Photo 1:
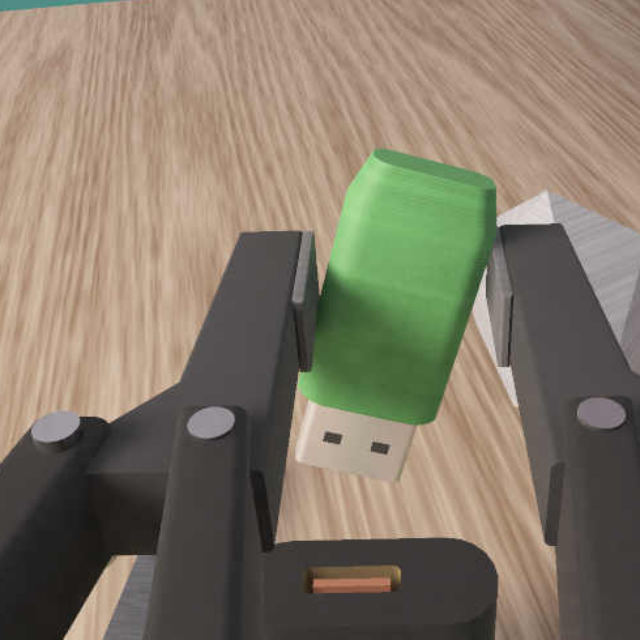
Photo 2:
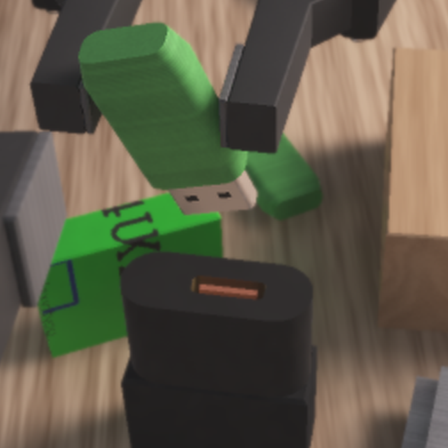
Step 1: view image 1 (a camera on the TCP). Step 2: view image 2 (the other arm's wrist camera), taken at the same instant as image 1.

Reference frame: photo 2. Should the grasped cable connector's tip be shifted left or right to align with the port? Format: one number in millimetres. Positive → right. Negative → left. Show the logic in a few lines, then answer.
Bottom at (219, 203), port at (228, 287)
Gap along the axis ≈ 26.6 mm
Pushed straight in, it lands at (224, 289)
Its miss has a component of 4.2 px left
Scale that way ≈ 4.46 px/mm
Offset = 4.2 / 4.46 = 0.9 mm
Answer: 0.9
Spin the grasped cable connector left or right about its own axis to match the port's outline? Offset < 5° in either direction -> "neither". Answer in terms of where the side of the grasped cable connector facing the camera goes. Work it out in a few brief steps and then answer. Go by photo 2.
Across its bottom, its midline runs from (183, 206) to (256, 199)
Matched to the port, that would run from (183, 206) to (256, 199)
So it's rolled about 0°
Answer: neither
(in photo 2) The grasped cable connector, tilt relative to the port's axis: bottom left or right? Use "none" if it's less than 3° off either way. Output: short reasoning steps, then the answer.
Bottom at (219, 203)
30 mm back along its center line: (163, 109)
If it were straight, that would be at (213, 87)
The difference has a component of 51.5 px left
At about 5.32 px/mm, that's 51.5 / 5.32 = 9.7 mm
Its top leans asin(9.7 / 30) = 19° that way, so its bottom points right
Answer: Right
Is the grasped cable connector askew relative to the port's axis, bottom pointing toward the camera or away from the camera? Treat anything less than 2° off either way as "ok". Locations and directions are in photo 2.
Away
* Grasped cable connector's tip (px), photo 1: (347, 464)
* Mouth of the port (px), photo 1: (351, 579)
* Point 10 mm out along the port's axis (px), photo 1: (348, 540)
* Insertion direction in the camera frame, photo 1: [0.03, 0.83, 0.56]
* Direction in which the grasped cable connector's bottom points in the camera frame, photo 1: [-0.26, 0.89, 0.37]
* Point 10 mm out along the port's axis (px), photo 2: (226, 256)
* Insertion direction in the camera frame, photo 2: [-0.02, 0.73, 0.68]
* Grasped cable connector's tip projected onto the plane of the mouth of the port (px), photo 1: (356, 575)
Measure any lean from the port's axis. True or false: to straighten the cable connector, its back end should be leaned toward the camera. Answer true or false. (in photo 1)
true
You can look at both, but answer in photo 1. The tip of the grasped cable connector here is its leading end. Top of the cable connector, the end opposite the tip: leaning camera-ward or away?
Away
